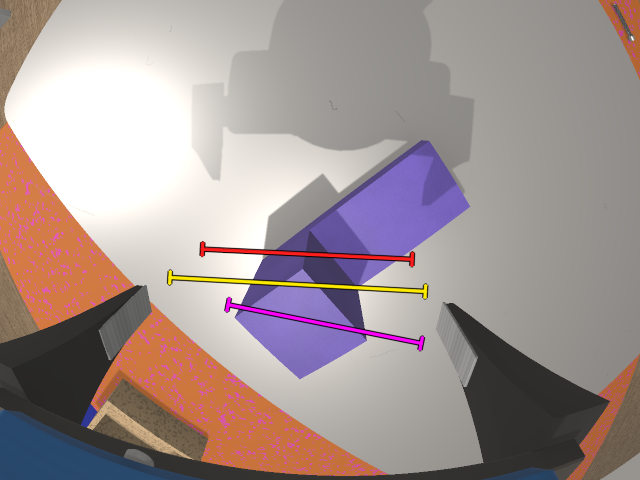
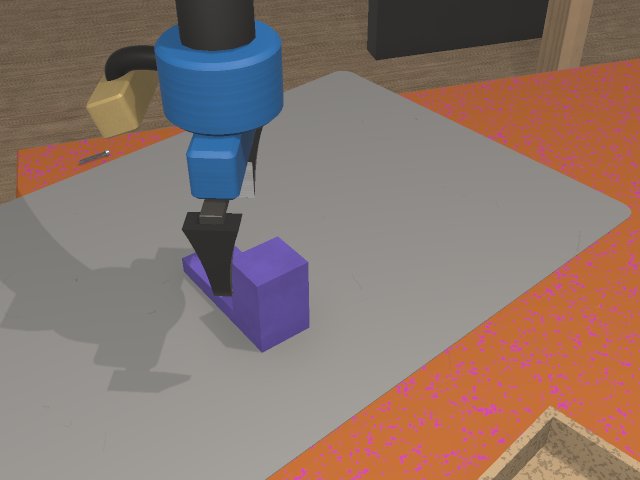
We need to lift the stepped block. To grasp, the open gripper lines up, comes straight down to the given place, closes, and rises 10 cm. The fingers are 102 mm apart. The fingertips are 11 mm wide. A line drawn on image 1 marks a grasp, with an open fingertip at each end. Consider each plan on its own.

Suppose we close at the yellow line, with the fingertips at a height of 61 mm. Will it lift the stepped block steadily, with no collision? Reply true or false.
false

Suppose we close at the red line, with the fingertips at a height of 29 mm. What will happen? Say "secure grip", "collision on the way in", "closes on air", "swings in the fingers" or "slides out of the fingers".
slides out of the fingers
